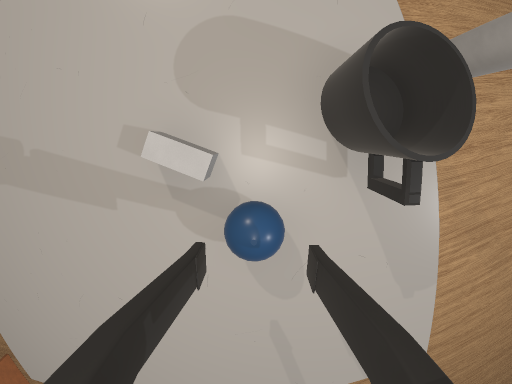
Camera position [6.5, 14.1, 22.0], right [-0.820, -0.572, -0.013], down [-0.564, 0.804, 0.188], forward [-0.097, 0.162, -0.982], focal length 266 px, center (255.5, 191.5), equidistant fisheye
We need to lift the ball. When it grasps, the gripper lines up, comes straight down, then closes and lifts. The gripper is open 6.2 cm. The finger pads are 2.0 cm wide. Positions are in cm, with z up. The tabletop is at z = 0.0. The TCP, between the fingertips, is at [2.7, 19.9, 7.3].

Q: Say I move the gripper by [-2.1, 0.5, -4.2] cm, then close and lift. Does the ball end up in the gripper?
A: No.
